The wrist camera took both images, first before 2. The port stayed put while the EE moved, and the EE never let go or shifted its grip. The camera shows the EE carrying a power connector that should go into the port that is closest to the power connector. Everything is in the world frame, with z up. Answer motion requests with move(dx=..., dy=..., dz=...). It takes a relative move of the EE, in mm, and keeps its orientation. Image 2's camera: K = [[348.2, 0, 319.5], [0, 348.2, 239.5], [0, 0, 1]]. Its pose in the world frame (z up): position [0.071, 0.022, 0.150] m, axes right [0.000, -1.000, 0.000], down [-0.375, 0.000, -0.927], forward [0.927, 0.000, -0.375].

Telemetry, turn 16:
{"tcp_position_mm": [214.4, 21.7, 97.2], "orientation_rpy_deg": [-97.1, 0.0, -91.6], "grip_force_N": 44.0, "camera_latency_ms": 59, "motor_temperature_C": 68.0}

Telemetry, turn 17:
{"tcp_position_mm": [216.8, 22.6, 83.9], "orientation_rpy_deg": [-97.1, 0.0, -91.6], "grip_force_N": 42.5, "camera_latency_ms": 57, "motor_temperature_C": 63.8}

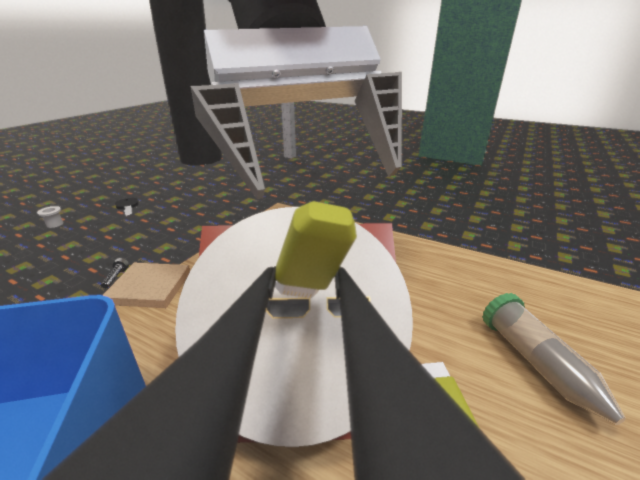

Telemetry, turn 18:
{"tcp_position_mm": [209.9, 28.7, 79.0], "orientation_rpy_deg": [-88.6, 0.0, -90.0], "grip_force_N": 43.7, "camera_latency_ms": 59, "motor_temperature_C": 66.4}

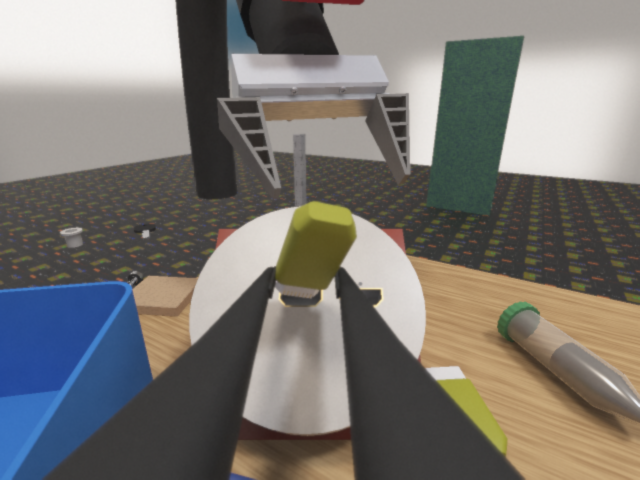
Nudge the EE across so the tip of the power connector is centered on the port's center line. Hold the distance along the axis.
move(dx=0.3, dy=-1.5, dz=0.3)

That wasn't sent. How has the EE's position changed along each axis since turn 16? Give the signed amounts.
[-4.5, 7.0, -18.2]

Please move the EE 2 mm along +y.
move(dx=0.0, dy=2.0, dz=0.0)
